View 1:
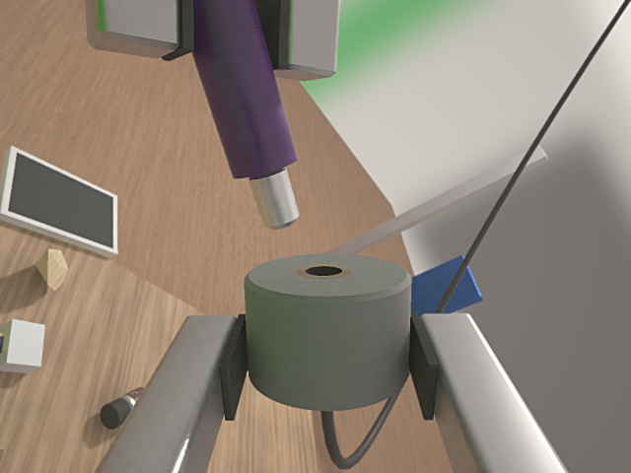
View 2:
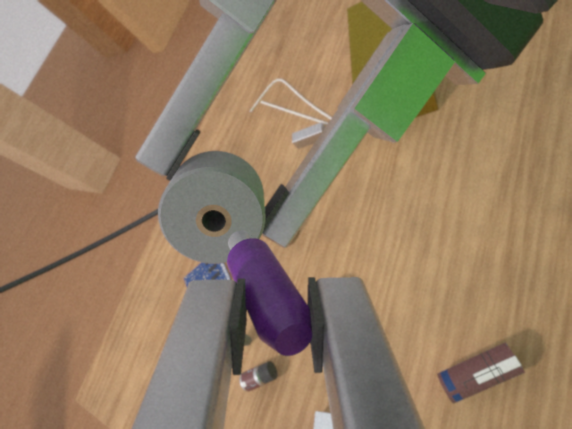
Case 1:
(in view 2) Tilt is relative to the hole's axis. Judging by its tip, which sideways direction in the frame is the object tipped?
Left

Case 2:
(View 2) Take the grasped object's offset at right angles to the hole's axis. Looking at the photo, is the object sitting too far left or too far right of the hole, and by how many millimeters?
Too far right, 10.6 mm

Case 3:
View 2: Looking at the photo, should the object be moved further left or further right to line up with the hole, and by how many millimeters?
Further left, 10.6 mm
